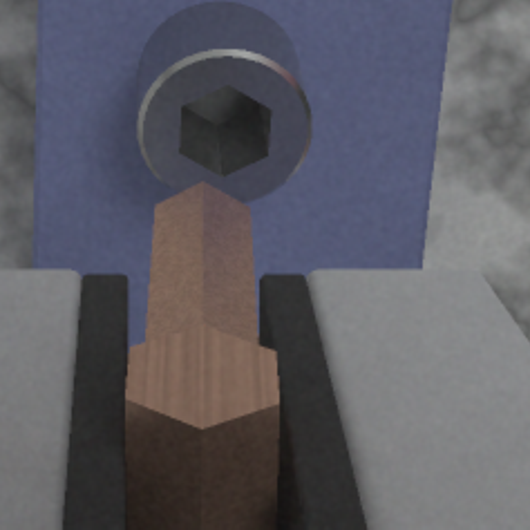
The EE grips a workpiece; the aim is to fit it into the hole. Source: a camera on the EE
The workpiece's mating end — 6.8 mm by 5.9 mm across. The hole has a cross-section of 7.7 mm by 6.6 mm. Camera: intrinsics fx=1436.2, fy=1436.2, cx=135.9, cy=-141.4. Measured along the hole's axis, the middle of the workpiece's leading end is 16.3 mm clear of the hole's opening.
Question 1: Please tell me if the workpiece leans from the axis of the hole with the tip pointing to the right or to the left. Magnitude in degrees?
2.3° right
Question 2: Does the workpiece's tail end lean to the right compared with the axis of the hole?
no
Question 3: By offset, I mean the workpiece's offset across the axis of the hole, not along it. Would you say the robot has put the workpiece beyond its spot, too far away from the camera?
No
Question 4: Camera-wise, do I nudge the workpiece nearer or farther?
farther
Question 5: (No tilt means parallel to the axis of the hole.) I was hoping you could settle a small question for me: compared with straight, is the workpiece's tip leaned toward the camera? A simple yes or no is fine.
No
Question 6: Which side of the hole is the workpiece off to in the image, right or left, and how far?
Left, 2 mm
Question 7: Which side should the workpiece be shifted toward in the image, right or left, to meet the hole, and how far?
Right, 2 mm
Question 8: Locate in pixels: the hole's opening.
[225, 131]
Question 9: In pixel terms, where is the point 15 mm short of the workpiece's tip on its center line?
[201, 369]
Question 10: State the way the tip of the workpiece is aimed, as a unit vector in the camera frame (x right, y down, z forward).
[0.05, -0.25, 0.97]
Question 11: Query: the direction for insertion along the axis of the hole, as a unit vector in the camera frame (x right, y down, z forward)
[0.00, -0.30, 0.95]
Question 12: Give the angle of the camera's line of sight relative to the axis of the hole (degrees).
28.3
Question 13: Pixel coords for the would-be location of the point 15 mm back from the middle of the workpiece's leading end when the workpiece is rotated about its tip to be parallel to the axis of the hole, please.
[213, 382]
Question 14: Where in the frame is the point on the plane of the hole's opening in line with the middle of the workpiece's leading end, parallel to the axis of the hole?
[193, 107]
